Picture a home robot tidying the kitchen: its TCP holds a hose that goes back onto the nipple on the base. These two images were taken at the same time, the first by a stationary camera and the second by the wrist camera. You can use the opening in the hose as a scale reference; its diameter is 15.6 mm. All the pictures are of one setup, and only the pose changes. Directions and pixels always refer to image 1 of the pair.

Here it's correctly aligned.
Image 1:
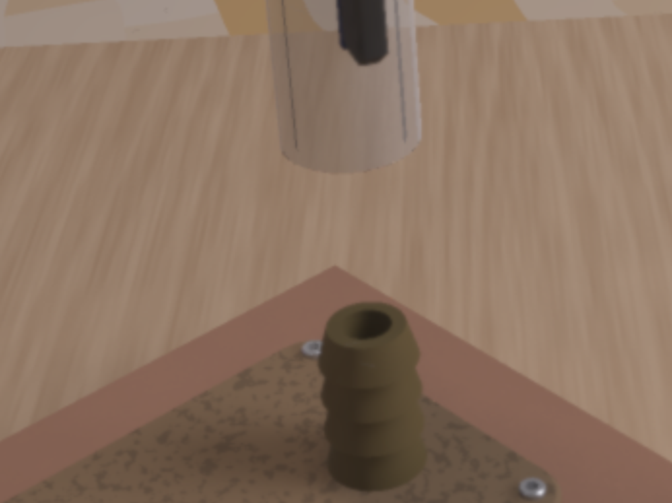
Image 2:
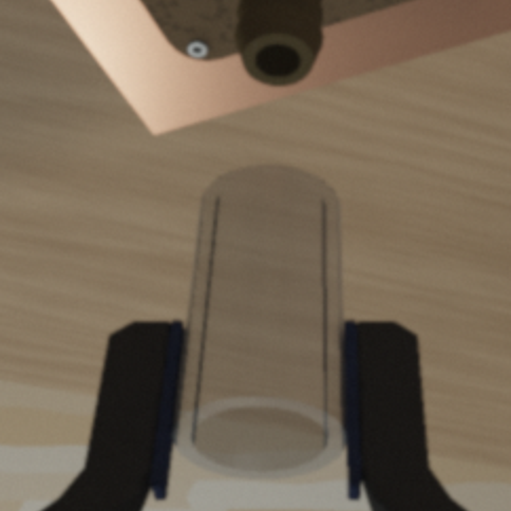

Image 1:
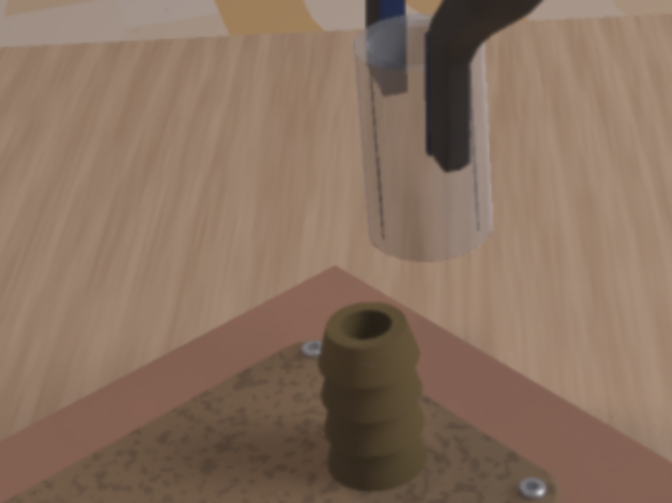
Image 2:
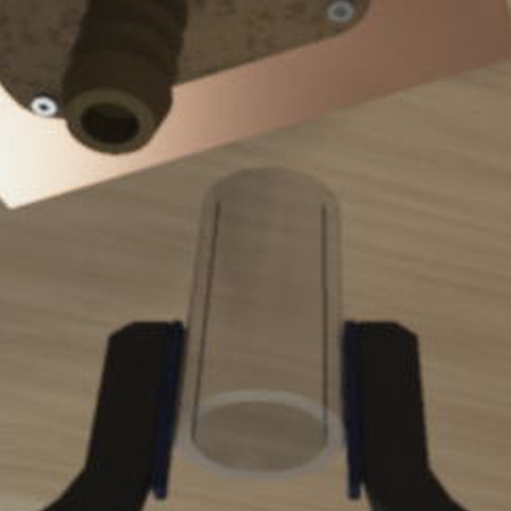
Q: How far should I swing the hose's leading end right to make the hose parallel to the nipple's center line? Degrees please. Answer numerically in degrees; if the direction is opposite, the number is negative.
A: 0
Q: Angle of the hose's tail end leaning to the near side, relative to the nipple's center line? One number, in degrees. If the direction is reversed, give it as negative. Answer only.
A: 0
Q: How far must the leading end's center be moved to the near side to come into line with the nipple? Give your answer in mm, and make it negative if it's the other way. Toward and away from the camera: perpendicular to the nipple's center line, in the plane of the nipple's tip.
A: 24.6
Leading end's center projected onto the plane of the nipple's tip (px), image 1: (430, 229)
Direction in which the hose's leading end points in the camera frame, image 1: [0.03, 0.92, 0.40]

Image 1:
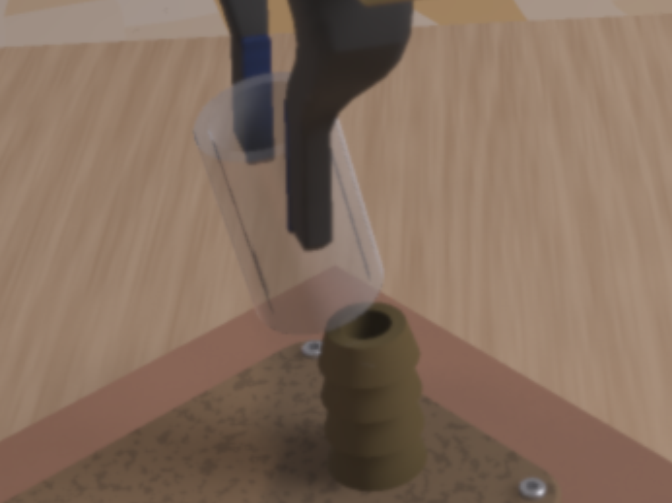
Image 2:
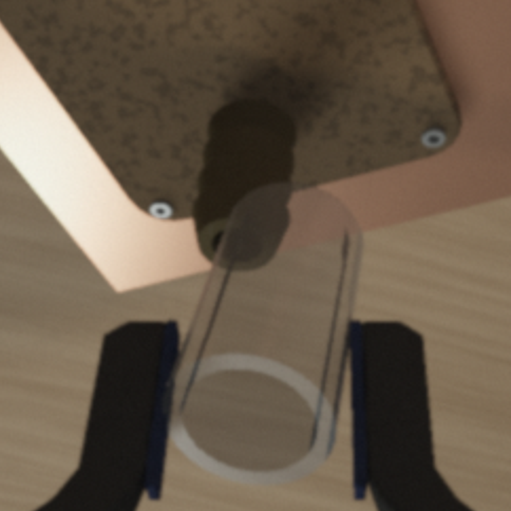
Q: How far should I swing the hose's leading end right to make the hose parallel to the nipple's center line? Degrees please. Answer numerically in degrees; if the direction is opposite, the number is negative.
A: -10
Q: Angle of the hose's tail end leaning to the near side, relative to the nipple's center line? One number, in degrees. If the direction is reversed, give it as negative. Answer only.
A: 9
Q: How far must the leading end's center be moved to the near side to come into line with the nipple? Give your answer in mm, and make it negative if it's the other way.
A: 7.5
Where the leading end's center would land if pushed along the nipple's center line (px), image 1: (320, 300)
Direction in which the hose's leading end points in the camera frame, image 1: [0.17, 0.82, 0.54]

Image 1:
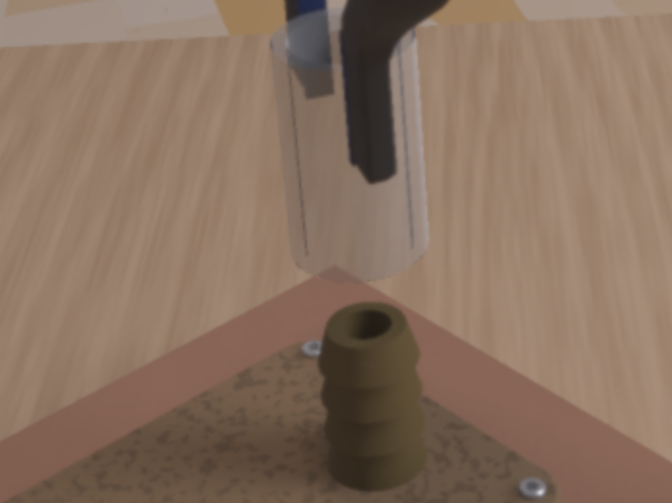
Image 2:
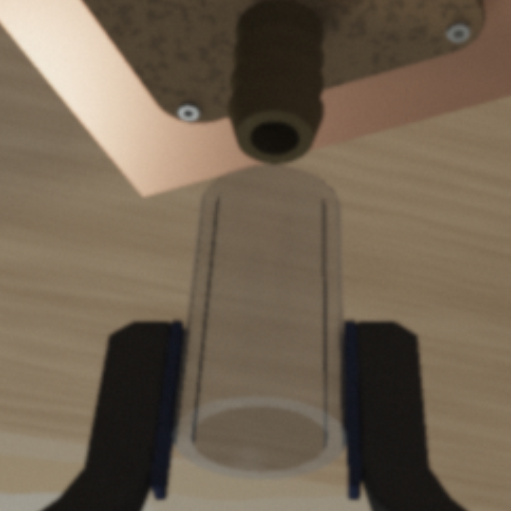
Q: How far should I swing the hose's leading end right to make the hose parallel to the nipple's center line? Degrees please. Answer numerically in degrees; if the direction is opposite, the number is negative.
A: 0
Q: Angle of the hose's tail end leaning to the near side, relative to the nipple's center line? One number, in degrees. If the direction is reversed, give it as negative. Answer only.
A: 0
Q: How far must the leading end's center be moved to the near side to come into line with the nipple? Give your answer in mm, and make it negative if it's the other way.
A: -0.1
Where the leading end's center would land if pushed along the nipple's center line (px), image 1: (366, 324)
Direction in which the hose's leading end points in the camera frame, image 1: [0.03, 0.92, 0.40]

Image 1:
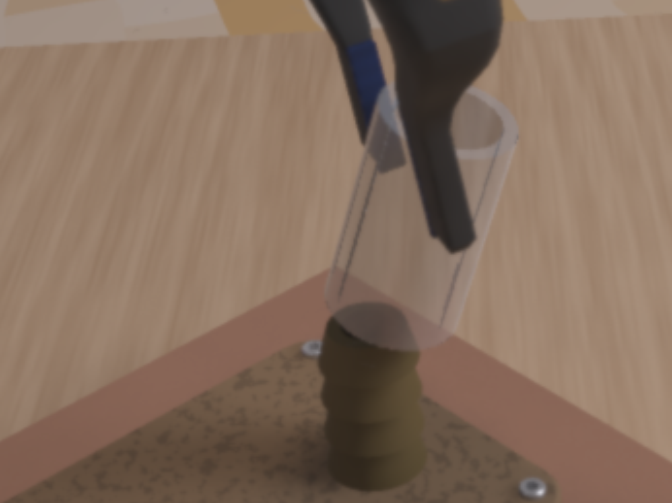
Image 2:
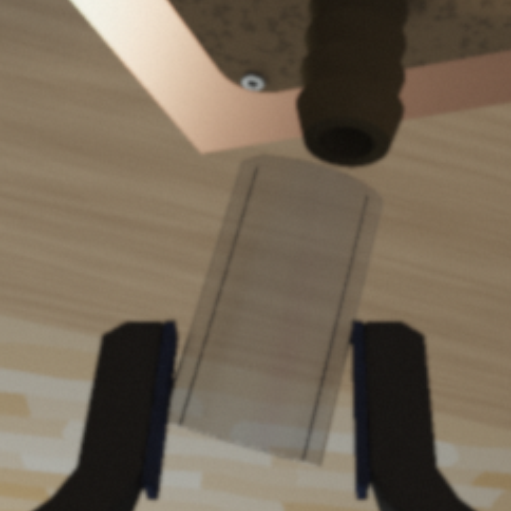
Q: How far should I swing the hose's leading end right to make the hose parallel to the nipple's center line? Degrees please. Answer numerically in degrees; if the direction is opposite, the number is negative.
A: 17
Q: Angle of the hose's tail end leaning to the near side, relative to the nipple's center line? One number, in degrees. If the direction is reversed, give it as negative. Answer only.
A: 5
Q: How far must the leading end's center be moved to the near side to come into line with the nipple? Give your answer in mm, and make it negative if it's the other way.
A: -3.4
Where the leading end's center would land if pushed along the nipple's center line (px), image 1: (393, 335)
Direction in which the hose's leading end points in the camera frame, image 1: [-0.27, 0.86, 0.43]
